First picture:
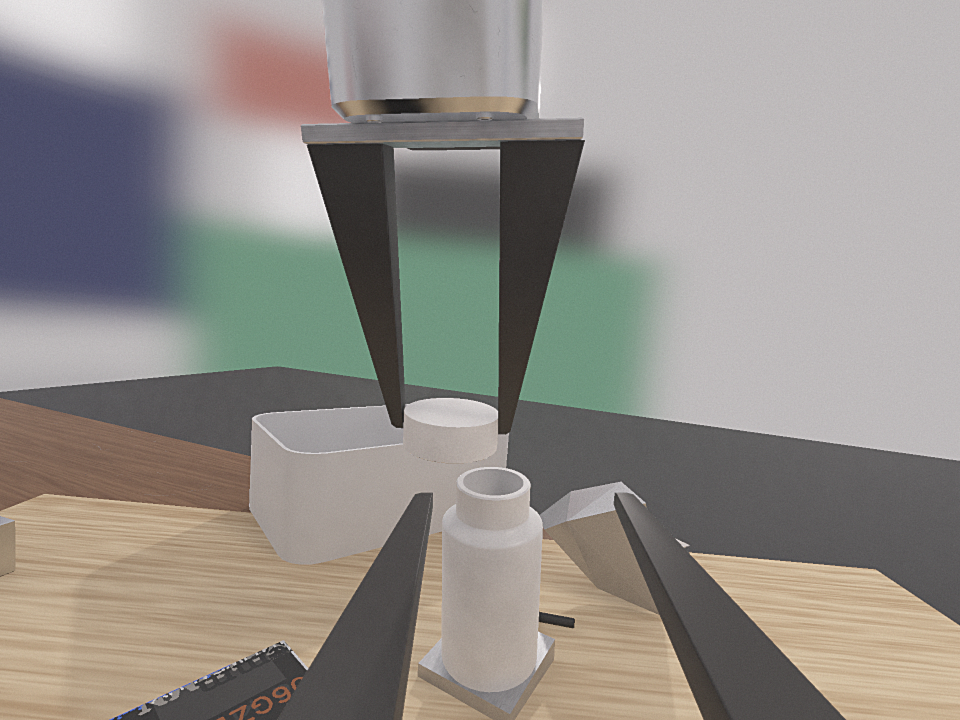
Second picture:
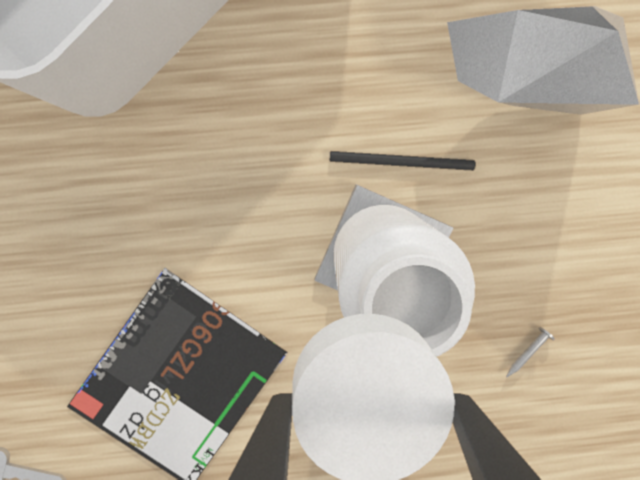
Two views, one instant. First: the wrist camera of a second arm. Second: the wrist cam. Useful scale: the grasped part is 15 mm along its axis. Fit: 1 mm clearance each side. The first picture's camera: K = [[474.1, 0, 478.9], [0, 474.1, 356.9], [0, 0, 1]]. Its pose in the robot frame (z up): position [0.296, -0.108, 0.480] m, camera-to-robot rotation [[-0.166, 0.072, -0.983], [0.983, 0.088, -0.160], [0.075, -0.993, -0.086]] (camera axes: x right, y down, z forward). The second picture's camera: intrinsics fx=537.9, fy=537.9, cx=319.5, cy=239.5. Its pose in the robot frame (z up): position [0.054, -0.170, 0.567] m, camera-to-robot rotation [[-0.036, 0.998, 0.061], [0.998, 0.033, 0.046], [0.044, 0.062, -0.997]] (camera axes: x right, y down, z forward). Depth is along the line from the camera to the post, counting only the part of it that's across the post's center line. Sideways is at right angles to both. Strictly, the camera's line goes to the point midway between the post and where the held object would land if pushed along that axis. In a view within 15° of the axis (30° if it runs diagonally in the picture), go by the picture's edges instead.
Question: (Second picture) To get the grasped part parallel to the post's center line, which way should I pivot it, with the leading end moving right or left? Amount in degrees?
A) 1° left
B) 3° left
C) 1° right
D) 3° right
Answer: D

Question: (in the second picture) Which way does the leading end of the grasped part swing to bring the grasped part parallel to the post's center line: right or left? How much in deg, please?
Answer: 3° right

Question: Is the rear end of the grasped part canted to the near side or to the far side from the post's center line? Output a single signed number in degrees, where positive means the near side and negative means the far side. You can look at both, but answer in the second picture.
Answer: -1

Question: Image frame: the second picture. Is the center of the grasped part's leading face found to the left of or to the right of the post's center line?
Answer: Left

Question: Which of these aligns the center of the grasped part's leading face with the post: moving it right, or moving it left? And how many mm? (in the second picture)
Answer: 21.5 mm right

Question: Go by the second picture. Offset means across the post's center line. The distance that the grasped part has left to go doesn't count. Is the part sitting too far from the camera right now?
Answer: Yes

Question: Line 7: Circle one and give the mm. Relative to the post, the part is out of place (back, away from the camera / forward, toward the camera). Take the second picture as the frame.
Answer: Back, away from the camera, 7.3 mm

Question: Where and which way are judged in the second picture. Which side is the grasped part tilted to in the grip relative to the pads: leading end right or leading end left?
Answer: Left
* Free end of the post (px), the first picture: (493, 481)
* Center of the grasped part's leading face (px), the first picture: (450, 444)
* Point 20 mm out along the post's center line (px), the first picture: (494, 440)
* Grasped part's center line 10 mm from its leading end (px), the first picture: (451, 422)
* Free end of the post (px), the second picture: (417, 309)
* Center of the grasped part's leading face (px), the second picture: (365, 384)
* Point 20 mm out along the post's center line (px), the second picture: (430, 330)
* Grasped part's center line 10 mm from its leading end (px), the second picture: (371, 400)
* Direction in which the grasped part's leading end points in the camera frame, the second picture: [-0.05, -0.16, 0.99]
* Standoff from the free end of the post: 22.1 mm
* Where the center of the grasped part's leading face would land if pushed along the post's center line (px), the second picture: (359, 354)
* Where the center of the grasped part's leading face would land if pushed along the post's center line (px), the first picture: (449, 492)
